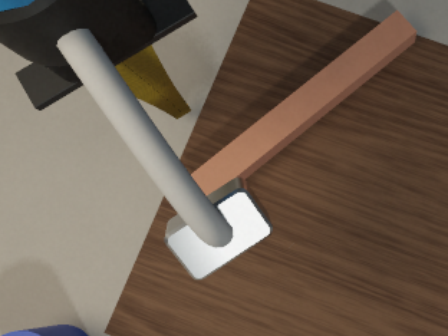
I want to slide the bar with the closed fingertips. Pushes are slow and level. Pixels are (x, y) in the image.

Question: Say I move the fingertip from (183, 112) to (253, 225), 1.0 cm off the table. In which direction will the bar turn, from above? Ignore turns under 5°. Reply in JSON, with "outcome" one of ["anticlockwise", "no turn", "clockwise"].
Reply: {"outcome": "anticlockwise"}
